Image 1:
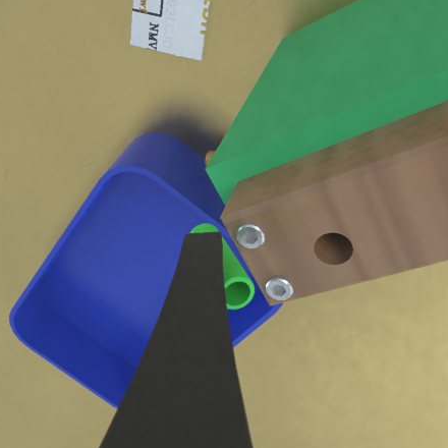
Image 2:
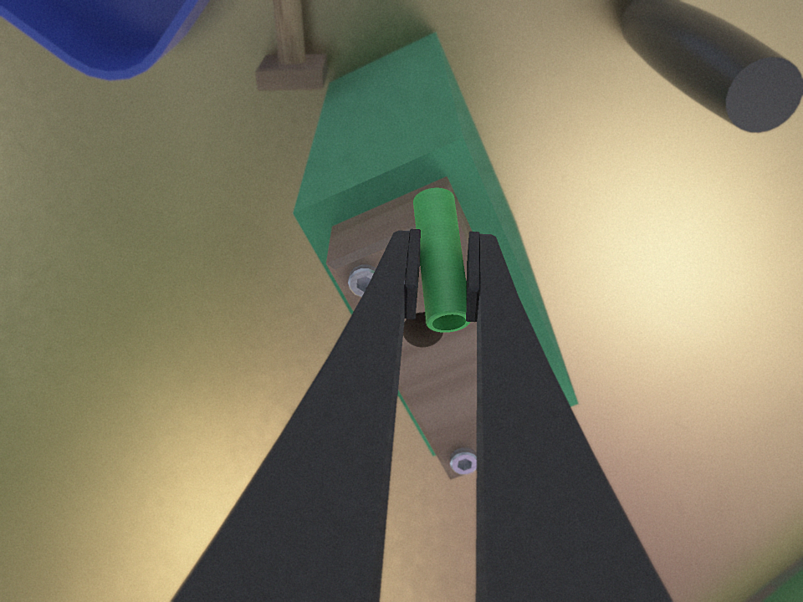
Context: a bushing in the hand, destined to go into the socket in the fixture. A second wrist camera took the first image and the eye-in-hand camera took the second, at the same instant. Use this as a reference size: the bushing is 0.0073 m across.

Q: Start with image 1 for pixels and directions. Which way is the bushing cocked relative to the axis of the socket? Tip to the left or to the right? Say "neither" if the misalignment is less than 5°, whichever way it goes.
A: Left

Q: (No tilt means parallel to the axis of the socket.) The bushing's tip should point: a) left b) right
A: b

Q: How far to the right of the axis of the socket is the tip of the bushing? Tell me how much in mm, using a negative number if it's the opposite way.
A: -27

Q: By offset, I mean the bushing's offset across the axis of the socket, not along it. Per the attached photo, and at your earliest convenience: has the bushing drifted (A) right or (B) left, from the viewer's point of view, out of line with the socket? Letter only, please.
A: B

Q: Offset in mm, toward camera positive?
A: -7 mm

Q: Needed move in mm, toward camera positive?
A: 7 mm

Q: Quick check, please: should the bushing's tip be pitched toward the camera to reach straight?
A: Yes

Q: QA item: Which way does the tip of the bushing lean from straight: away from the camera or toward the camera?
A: The tip leans 15° away from the camera.
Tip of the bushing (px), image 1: [203, 238]
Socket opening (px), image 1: [333, 249]
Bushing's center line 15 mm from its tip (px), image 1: [223, 270]
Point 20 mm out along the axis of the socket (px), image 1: [320, 306]
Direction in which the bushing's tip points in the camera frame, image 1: [-0.22, -0.52, 0.82]
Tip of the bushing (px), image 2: [433, 200]
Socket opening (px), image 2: [423, 329]
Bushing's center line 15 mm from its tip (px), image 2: [442, 273]
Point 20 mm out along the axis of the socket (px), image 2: [427, 391]
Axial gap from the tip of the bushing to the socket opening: 2 mm
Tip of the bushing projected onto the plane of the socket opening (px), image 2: [433, 196]
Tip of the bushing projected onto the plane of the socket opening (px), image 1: [206, 233]
